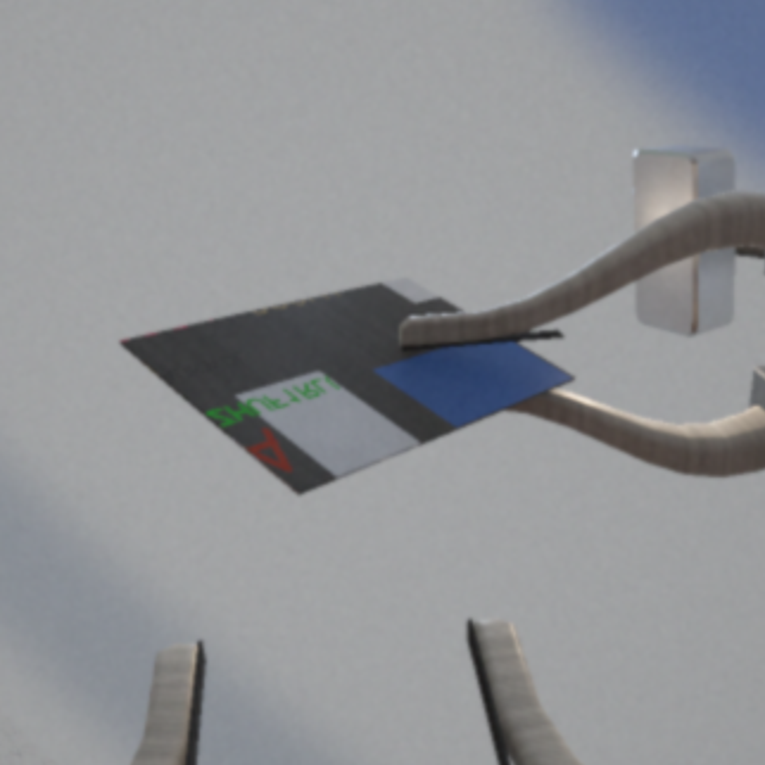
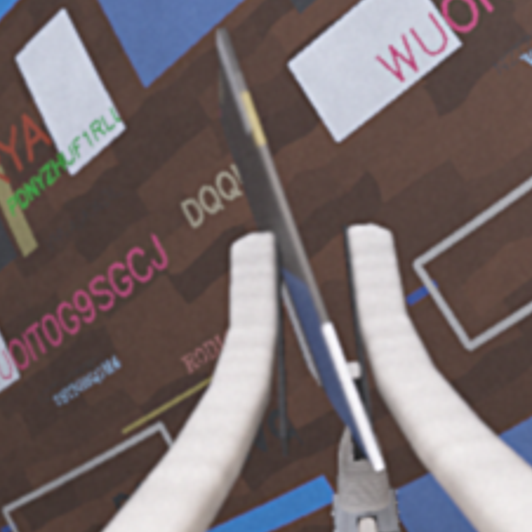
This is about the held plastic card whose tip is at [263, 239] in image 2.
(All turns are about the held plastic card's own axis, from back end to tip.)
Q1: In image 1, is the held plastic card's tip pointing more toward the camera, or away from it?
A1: Toward
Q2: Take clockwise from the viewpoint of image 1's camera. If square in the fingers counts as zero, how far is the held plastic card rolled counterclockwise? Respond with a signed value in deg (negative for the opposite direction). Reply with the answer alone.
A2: -15.0
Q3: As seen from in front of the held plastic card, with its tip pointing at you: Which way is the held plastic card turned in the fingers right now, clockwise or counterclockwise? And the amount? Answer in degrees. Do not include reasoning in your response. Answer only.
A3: Clockwise, 15.0°
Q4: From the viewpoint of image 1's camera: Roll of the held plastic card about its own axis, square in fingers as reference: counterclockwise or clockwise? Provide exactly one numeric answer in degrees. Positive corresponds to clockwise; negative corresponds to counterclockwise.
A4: 15.0
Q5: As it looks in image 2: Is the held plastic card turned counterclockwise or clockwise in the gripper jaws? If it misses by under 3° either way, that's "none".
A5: Counterclockwise
